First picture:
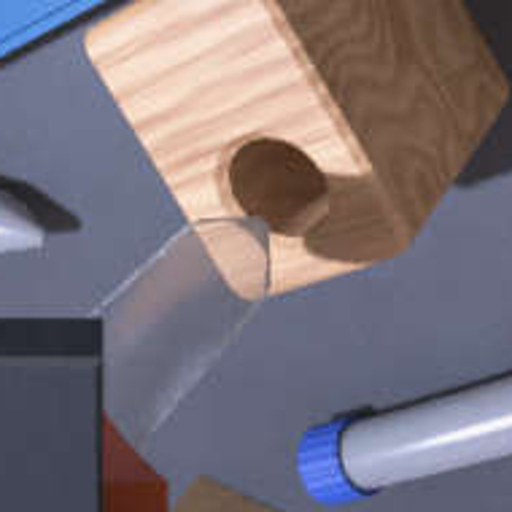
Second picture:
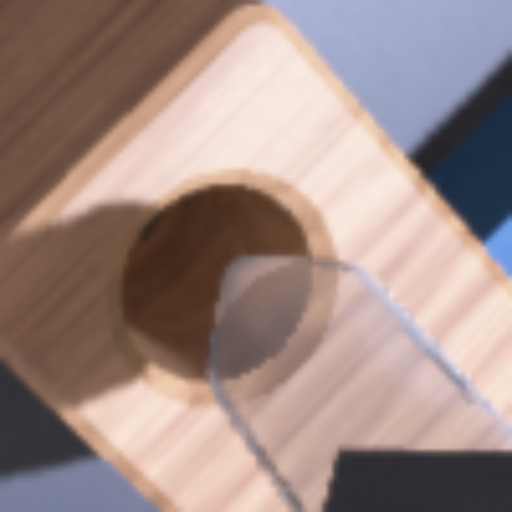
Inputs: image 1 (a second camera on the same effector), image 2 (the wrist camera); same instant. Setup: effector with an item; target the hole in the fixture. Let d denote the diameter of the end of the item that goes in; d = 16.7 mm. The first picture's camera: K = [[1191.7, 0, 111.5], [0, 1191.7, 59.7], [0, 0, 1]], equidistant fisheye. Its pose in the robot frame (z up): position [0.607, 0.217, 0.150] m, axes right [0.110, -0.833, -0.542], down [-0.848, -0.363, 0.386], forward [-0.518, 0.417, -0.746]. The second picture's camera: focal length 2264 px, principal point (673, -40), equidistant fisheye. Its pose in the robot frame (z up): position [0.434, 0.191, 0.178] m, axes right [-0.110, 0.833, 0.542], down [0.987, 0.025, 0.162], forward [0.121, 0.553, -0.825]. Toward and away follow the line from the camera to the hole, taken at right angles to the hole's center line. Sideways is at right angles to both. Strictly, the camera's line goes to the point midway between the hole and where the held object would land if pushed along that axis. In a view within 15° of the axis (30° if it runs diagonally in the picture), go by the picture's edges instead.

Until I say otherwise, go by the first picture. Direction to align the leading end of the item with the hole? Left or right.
left
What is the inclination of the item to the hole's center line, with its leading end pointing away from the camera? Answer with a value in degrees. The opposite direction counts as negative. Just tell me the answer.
8.2
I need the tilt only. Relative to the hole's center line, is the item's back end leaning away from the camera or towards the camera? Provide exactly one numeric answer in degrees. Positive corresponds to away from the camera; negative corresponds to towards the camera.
-8.2
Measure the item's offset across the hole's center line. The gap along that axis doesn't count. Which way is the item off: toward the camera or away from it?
Away from the camera, 2 mm.
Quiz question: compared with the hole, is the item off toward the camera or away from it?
Away from it
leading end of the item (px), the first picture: (257, 227)
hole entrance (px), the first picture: (273, 193)
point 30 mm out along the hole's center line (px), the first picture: (183, 289)
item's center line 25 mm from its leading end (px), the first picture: (192, 297)
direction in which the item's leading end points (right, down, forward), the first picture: [0.48, -0.29, 0.83]
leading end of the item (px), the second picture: (246, 277)
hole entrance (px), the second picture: (225, 289)
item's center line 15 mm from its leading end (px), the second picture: (306, 353)
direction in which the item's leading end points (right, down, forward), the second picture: [-0.48, -0.29, 0.83]
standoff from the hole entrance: 6 mm
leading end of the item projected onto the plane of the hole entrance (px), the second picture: (220, 257)
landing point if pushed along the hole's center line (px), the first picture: (274, 209)
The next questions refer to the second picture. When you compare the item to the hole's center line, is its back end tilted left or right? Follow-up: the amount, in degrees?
4.1° left
